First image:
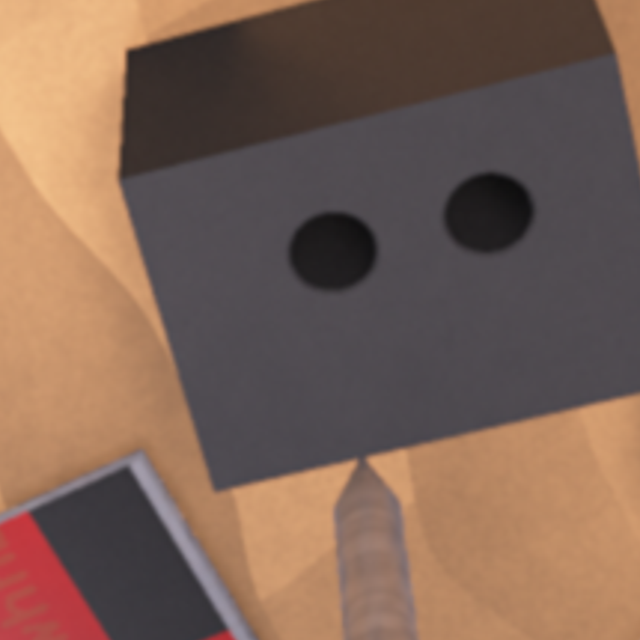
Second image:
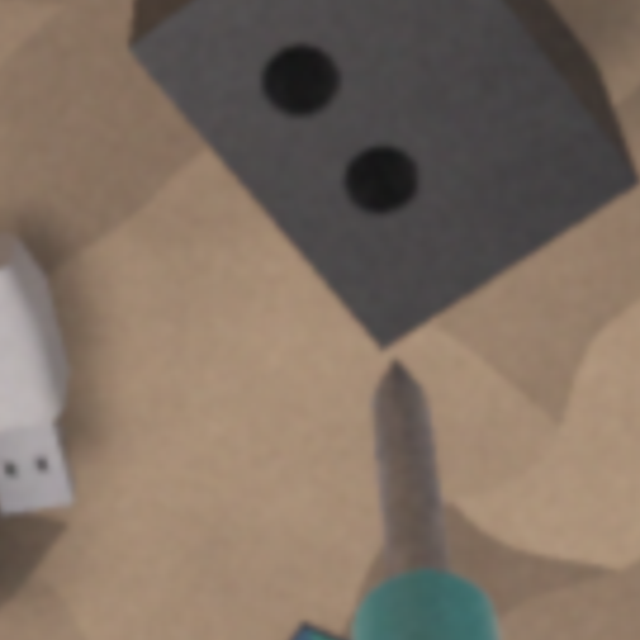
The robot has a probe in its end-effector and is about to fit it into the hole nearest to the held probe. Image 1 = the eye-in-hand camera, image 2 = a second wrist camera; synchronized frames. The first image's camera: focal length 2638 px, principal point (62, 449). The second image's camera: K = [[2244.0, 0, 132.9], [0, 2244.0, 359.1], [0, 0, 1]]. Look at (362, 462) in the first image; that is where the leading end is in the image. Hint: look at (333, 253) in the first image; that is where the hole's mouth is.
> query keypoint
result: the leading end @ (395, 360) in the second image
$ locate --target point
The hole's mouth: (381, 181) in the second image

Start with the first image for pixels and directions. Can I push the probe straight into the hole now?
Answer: Yes. It's lined up and straight, so push it straight in.
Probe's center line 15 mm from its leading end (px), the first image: (375, 582)
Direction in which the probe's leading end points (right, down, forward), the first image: [0.05, -0.49, 0.87]
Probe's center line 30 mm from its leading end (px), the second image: (420, 581)
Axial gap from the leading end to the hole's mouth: 34 mm
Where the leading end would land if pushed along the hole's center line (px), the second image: (375, 180)
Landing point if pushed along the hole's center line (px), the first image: (337, 247)
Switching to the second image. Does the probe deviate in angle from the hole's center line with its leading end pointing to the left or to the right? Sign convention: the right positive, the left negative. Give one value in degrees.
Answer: -0.1
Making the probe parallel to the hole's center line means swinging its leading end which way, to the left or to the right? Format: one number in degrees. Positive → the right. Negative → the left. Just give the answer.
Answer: 0.1
